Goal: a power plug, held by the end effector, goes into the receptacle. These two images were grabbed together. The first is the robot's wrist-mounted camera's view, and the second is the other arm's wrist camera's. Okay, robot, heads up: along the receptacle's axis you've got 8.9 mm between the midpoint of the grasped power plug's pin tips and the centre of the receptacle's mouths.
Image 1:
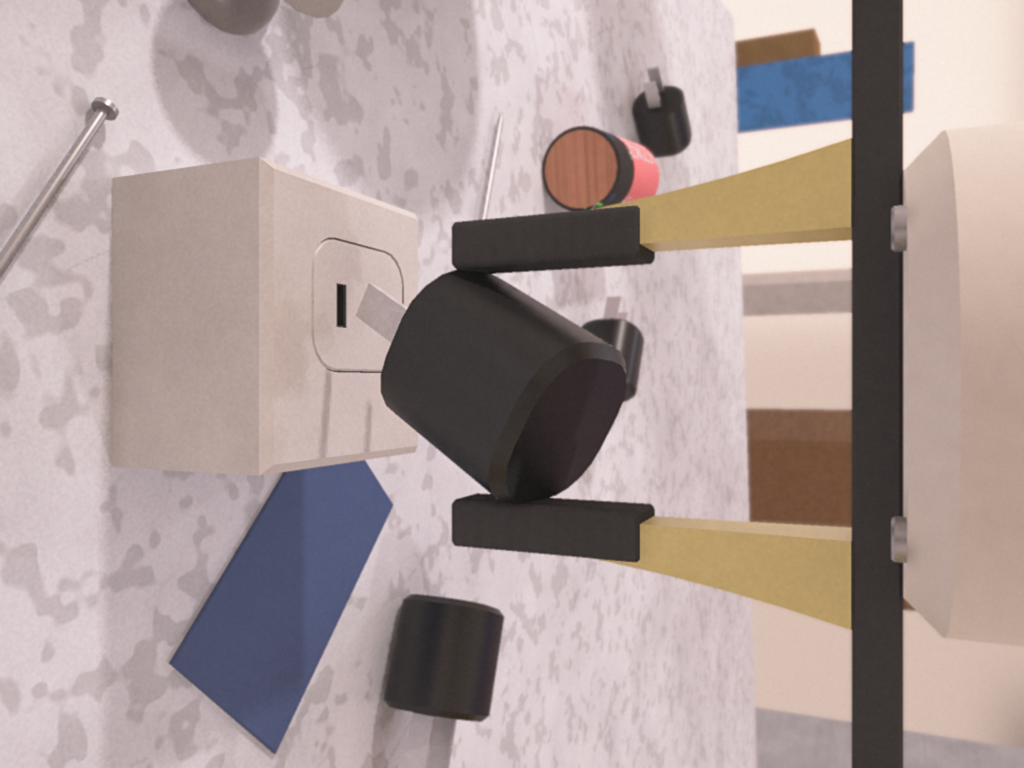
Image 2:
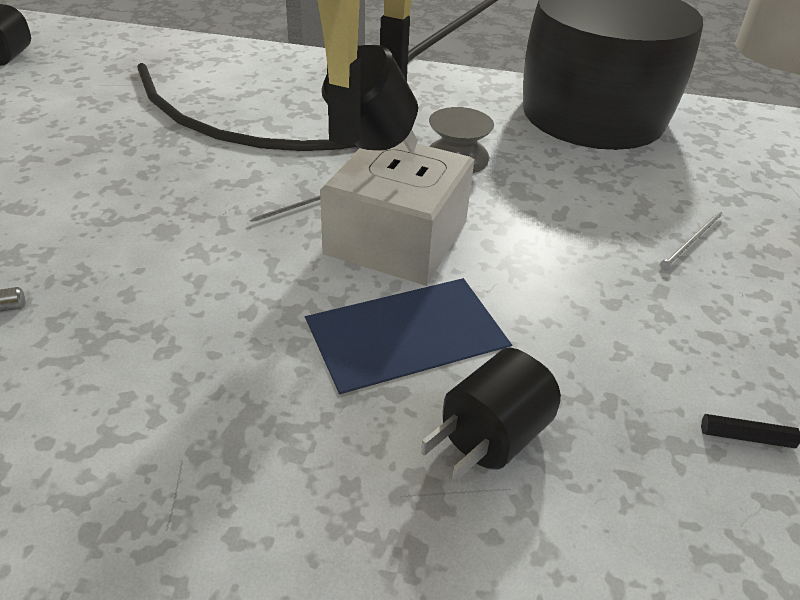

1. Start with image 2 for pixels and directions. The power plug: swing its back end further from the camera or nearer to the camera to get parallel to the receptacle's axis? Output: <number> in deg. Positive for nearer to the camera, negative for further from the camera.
-23
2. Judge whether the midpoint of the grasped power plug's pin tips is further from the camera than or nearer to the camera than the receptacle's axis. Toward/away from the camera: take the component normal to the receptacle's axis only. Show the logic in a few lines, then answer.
Image 2: tip at (400, 146), receptacle at (407, 167)
Image 1: tip at (390, 304), receptacle at (361, 308)
Let g be the gap along the axis, d the offset away from image 2's camera, and s the offset to the right in image 2
s ≈ -3.5 mm
In image 2 it looks 8.4 mm out along the axis: 0.86 g + 0.52 d = 8.4
In image 1 it looks -0.6 mm across the axis (down is positive): -0.97 d - 0.25 s = -0.6
Solving: g = 8.8 mm, d = 1.5 mm
Answer: further
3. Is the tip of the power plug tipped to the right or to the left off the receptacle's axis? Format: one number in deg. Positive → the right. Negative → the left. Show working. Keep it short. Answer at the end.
Tip at (400, 146)
30 mm back along its center line: (371, 99)
If it were straight, that would be at (404, 76)
The difference has a component of 31.1 px to the left
At about 2.64 px/mm, that's 31.1 / 2.64 = 11.8 mm
Its back end leans asin(11.8 / 30) = 23° that way, so its tip points to the right
Answer: +23
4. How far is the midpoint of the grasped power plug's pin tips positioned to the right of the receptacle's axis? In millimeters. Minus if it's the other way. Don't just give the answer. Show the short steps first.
Tip at (400, 146), receptacle at (407, 167)
Gap along the axis ≈ 8.9 mm
Pushed straight in, it lands at (399, 165)
Its miss has a component of 8.4 px to the left
Scale that way ≈ 2.38 px/mm
Offset = 8.4 / 2.38 = 3.5 mm
Answer: -3.5
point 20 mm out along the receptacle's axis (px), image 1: (455, 304)
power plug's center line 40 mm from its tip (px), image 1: (545, 414)
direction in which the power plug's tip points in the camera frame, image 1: [-0.67, -0.48, 0.56]
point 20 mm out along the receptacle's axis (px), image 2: (410, 124)
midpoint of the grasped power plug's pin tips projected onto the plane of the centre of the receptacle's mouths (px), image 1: (349, 306)
